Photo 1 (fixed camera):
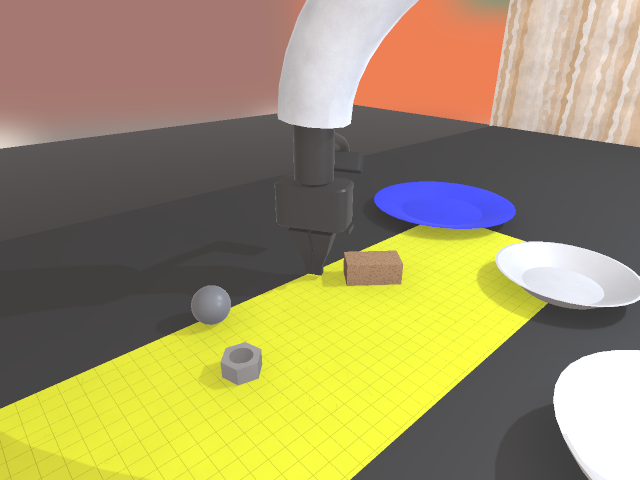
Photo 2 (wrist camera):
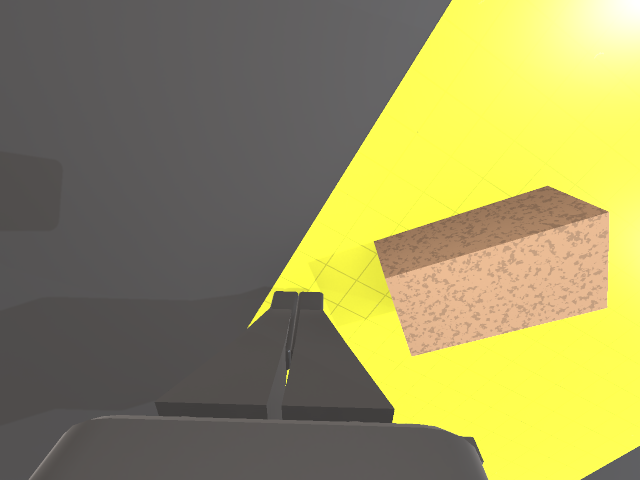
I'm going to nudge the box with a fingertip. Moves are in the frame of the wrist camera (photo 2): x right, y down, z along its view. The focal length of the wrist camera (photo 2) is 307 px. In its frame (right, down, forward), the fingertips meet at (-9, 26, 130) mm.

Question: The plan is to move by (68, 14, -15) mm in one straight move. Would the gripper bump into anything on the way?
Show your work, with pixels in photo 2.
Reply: Path of the gripper's tip: (298, 300) to (478, 344)
Height above the table: 6 mm to 24 mm
After 27 mm, a finger hits the box at (404, 331).
Answer: Yes.

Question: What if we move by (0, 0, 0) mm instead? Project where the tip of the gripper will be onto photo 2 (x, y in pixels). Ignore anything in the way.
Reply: (298, 300)
